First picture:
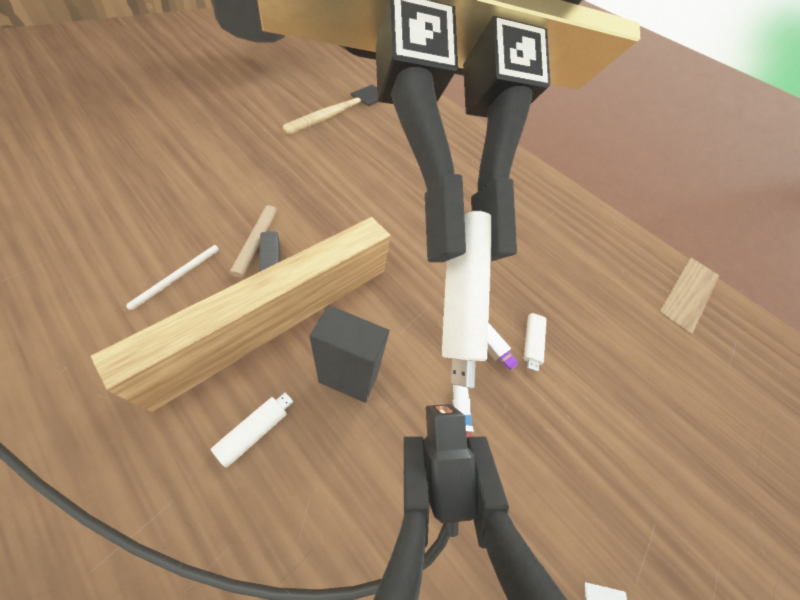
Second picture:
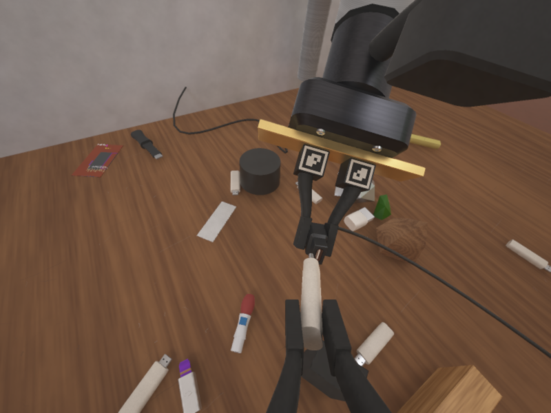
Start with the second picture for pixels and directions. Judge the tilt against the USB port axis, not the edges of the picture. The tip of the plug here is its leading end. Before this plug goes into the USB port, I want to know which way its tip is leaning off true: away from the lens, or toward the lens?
Away from the lens
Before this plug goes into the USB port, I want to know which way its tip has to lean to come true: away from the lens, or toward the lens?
Toward the lens
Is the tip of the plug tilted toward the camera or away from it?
away
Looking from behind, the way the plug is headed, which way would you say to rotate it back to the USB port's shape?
Clockwise.
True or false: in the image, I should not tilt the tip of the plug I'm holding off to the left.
False
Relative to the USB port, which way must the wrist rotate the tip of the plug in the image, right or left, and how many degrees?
Left, 6 degrees
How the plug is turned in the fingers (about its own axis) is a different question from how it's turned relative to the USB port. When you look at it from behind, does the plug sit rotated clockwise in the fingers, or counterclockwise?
counterclockwise
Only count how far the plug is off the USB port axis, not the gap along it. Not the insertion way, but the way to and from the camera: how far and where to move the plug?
3.2 mm farther from the camera
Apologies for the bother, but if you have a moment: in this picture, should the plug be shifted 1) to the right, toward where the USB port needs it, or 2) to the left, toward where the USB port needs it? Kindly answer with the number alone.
1
